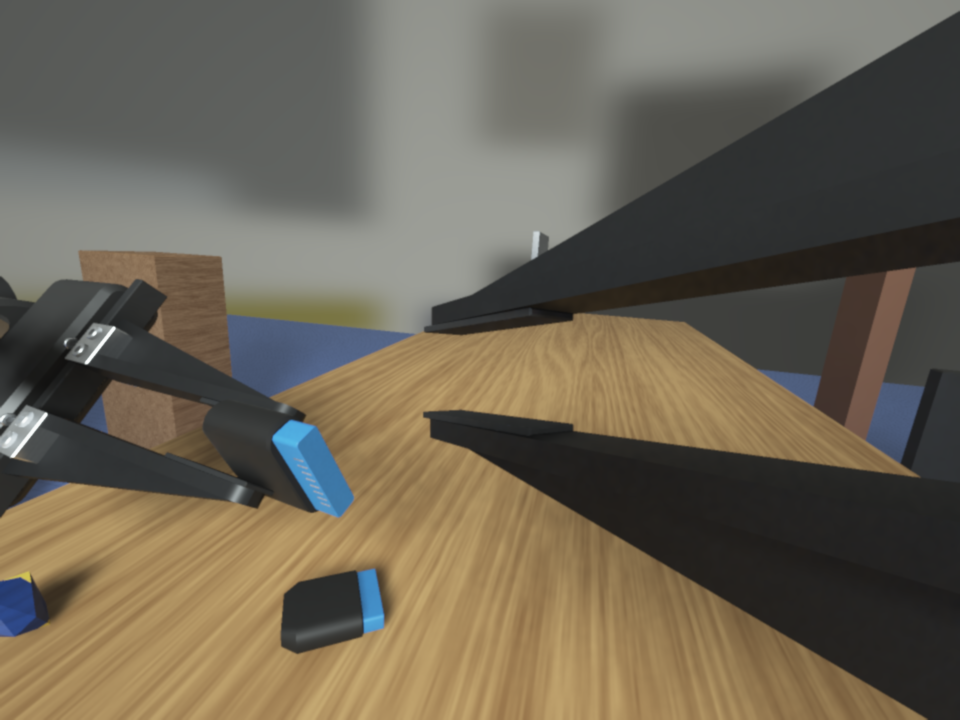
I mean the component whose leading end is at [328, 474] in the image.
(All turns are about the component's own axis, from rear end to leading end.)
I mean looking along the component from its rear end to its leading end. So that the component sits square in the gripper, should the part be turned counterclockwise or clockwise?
clockwise
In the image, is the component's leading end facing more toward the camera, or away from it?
toward
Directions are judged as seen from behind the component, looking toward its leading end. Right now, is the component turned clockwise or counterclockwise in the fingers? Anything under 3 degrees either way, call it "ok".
counterclockwise
